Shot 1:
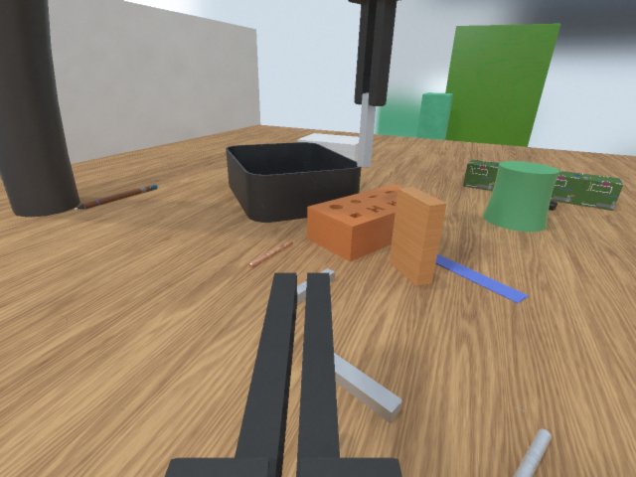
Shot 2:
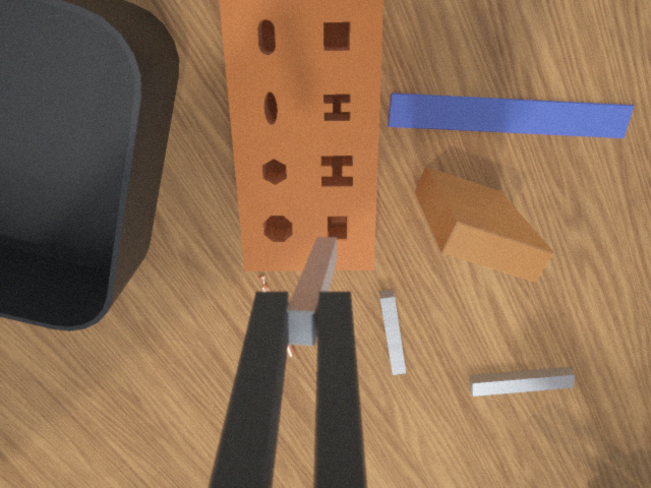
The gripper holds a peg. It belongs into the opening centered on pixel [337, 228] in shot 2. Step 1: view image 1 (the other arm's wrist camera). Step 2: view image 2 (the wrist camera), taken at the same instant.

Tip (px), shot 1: (363, 167)
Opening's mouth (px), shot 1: (355, 214)
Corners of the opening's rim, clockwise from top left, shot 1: (348, 214), (356, 212), (363, 215), (355, 217)
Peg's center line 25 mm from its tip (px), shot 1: (366, 139)
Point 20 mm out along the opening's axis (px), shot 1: (357, 194)
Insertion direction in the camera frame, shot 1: [-0.02, 0.91, 0.42]
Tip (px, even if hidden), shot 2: (326, 249)
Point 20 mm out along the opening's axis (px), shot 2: (338, 247)
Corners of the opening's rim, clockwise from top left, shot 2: (327, 216), (346, 216), (346, 239), (327, 239)
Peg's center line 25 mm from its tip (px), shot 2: (318, 274)
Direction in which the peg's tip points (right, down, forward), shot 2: [0.11, -0.32, 0.94]
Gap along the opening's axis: 44 mm
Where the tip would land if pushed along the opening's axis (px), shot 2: (326, 206)
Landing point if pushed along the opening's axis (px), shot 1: (360, 211)
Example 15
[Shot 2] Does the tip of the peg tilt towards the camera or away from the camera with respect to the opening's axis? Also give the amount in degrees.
Away, 7°
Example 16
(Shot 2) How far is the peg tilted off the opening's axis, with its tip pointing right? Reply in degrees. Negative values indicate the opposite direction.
6
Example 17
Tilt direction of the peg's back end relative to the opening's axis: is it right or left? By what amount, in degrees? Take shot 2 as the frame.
Left, 6°
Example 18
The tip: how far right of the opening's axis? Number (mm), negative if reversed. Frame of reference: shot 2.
-5
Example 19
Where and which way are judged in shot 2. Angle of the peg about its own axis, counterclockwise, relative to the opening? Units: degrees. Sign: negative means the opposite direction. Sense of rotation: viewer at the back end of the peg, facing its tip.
-1
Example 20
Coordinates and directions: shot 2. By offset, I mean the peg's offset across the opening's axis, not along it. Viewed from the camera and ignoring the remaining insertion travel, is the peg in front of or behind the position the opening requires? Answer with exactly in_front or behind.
in_front
